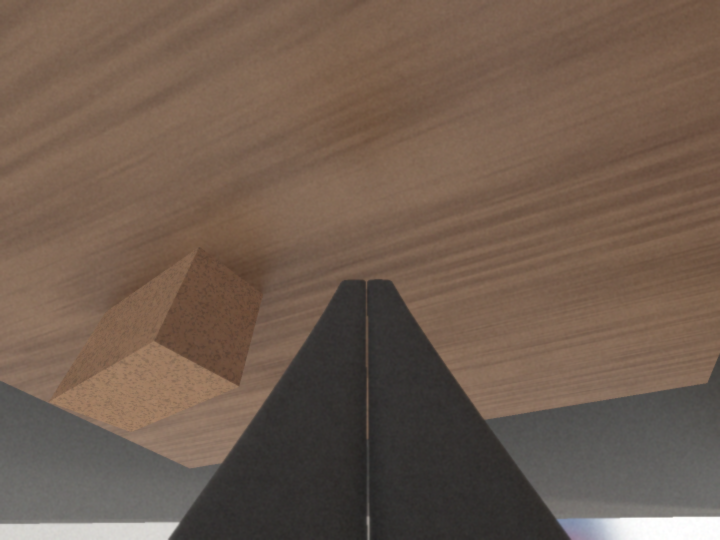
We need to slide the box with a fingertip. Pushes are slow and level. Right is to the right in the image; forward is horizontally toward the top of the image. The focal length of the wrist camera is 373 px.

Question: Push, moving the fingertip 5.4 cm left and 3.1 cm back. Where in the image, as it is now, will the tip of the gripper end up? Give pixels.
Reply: (191, 355)

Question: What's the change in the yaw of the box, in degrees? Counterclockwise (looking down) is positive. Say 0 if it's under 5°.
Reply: 0

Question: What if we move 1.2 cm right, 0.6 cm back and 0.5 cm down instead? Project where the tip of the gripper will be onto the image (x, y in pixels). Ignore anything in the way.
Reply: (410, 289)

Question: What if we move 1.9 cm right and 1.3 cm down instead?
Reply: (434, 254)

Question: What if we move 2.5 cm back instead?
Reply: (365, 344)

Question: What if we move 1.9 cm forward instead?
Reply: (367, 228)
